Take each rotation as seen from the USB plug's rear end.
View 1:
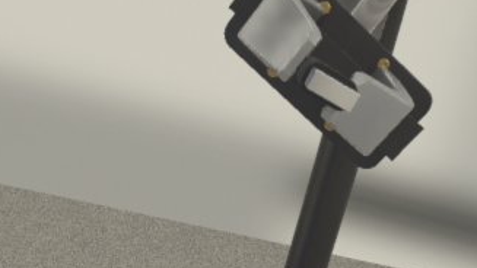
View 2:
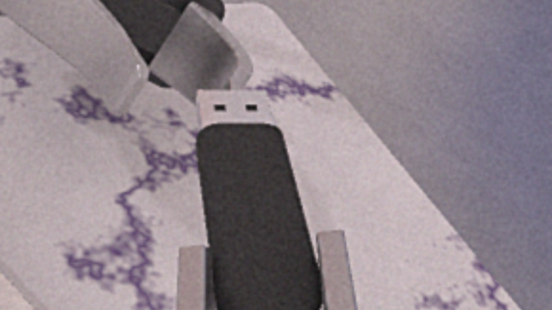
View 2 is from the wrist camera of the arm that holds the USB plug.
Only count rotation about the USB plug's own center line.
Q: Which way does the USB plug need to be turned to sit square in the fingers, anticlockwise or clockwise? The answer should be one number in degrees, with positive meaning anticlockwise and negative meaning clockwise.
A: +12
